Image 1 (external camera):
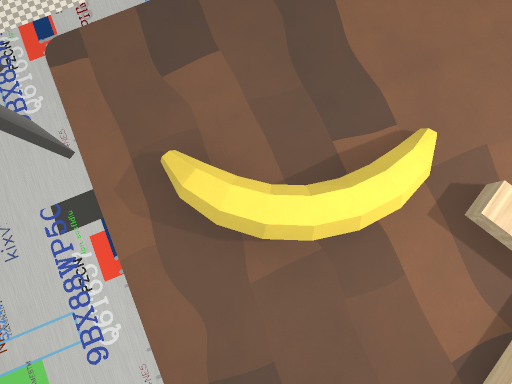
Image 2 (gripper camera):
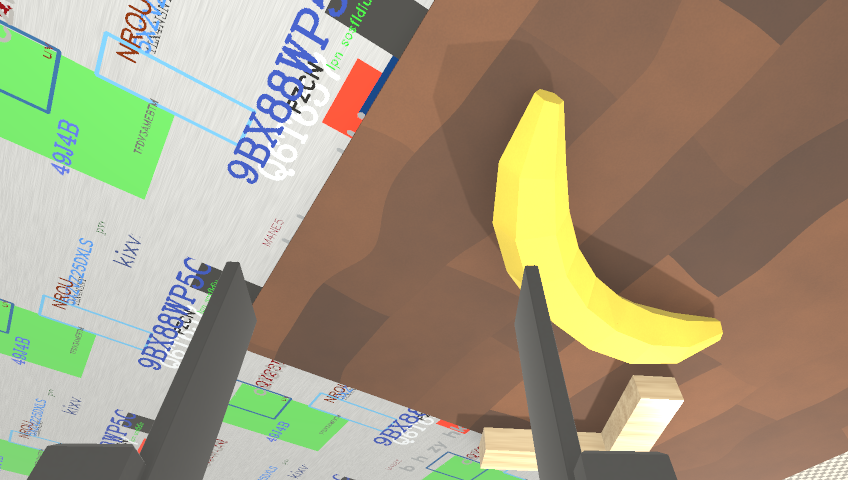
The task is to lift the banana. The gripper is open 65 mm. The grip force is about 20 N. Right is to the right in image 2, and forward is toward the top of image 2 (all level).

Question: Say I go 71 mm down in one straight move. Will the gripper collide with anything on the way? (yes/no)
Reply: no
